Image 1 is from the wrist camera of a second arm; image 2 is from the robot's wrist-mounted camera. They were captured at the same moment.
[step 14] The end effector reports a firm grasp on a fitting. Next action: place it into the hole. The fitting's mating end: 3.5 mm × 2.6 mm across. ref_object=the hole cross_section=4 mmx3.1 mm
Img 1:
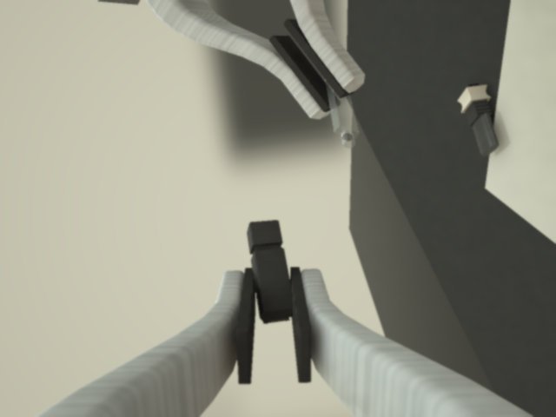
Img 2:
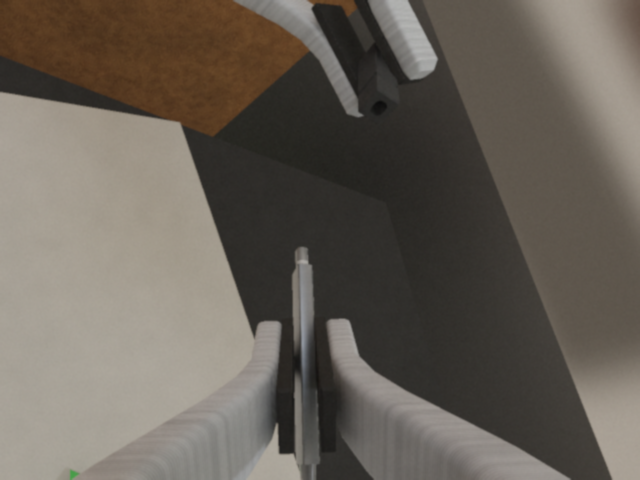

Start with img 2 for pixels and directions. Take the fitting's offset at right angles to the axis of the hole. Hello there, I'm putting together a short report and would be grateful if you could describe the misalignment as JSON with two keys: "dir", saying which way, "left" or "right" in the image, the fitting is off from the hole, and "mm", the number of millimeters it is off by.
{"dir": "left", "mm": 17}
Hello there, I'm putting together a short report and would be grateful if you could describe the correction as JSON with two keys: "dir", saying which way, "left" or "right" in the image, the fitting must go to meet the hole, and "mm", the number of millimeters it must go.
{"dir": "right", "mm": 17}
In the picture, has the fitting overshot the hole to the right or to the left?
It has overshot to the left.
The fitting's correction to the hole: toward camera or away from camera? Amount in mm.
Toward camera, 24 mm.
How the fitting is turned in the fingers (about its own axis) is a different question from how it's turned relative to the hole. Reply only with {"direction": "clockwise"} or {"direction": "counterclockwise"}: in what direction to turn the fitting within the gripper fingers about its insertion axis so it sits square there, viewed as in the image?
{"direction": "counterclockwise"}
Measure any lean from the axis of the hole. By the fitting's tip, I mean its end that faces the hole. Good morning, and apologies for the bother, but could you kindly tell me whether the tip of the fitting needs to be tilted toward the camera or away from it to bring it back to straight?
Away
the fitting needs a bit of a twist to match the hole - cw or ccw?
cw
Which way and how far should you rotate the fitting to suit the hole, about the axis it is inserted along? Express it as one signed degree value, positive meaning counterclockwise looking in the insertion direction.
-19°
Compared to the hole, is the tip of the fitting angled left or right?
Left.
